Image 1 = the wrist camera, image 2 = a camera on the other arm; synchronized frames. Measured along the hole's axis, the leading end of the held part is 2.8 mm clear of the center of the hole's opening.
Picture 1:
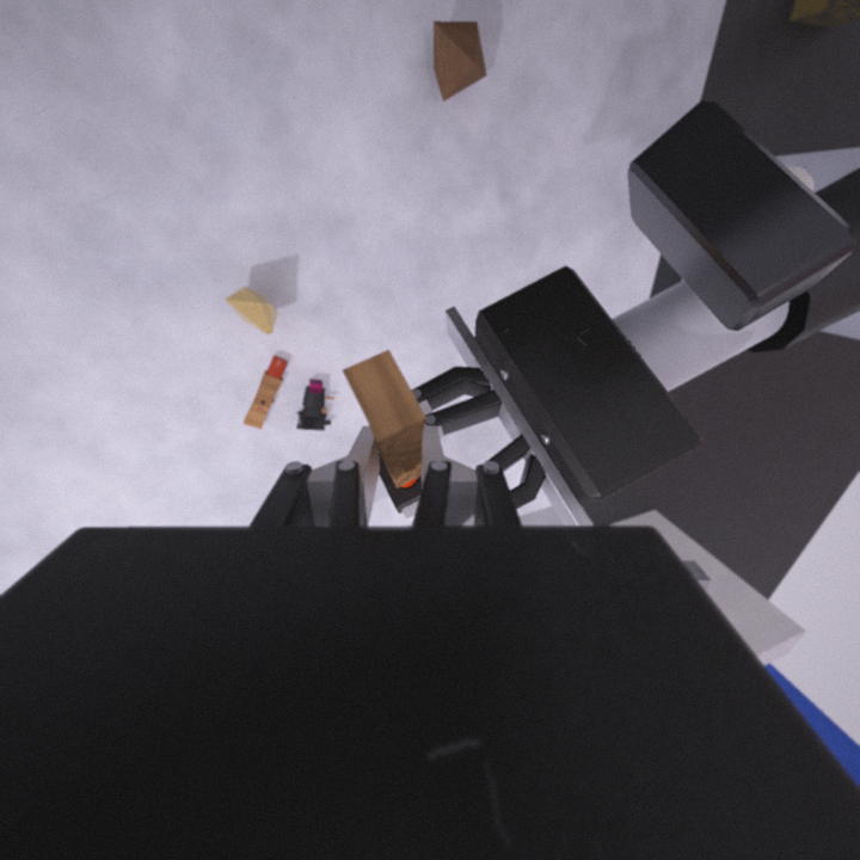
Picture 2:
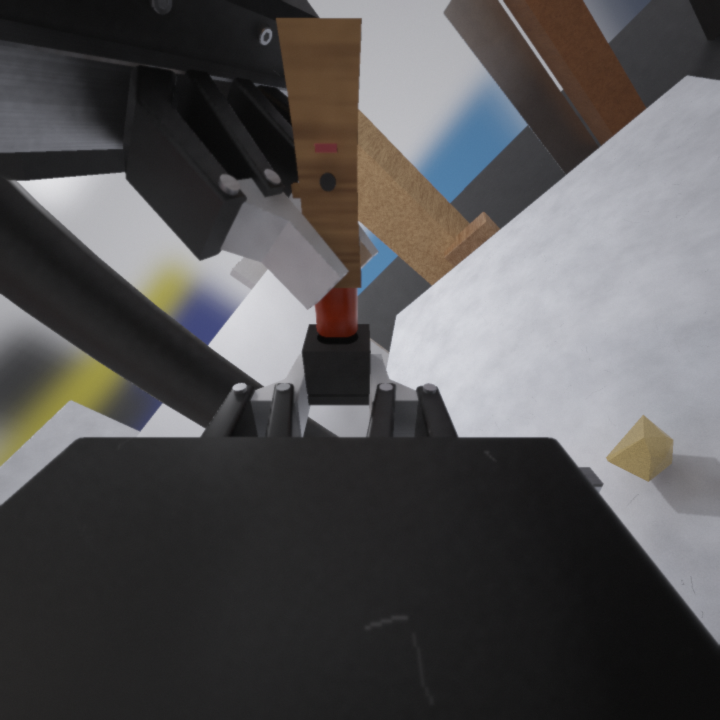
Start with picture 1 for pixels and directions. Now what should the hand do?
It's lined up and straight, so slide it straight in.
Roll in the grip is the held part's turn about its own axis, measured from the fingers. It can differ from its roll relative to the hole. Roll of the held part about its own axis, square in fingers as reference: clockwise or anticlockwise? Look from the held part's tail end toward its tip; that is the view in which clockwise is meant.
anticlockwise
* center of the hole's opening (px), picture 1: (403, 470)
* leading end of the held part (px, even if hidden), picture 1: (402, 469)
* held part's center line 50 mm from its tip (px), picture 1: (394, 435)
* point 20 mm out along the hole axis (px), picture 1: (400, 460)
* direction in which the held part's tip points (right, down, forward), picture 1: [-0.02, 0.31, 0.95]
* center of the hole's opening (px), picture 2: (337, 336)
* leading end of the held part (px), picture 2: (337, 330)
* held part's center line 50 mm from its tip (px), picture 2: (329, 181)
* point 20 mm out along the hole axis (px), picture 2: (335, 288)
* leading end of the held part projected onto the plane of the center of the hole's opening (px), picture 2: (337, 336)
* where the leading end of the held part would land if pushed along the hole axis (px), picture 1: (403, 471)
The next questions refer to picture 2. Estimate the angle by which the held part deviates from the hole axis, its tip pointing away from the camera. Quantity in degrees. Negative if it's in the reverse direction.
0.0
